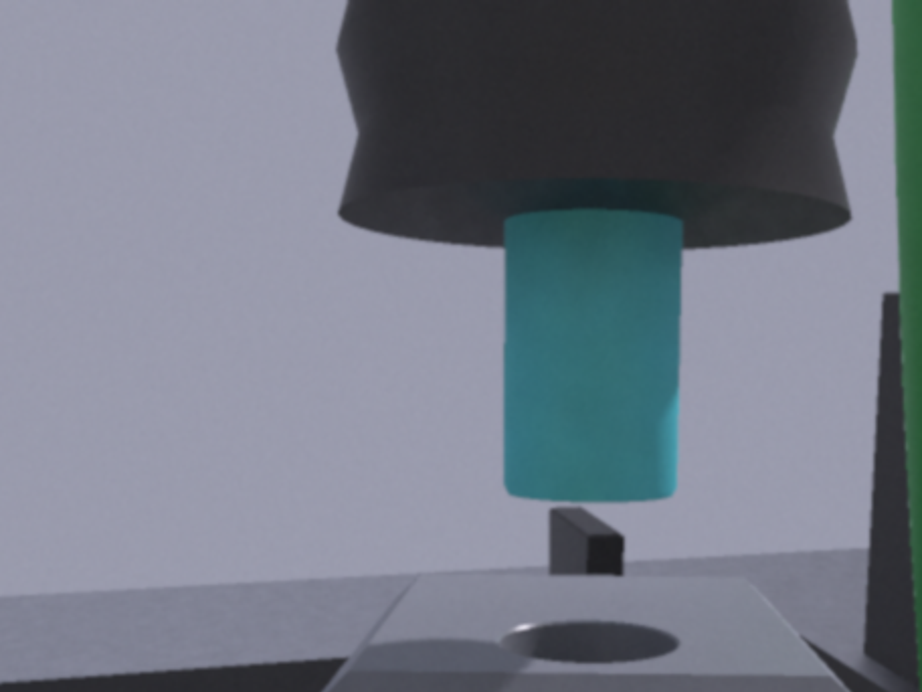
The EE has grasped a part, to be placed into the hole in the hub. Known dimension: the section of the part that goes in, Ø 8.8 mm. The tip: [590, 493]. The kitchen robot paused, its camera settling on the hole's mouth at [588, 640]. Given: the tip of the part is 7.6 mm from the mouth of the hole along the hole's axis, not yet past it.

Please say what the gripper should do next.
It's lined up and straight, so slide it straight in.
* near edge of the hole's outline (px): [587, 662]
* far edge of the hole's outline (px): [588, 620]
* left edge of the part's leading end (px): [507, 492]
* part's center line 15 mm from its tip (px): [593, 191]
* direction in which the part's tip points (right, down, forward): [-0.01, 0.99, 0.10]
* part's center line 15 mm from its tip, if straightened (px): [593, 191]
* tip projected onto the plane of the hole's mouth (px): [588, 640]
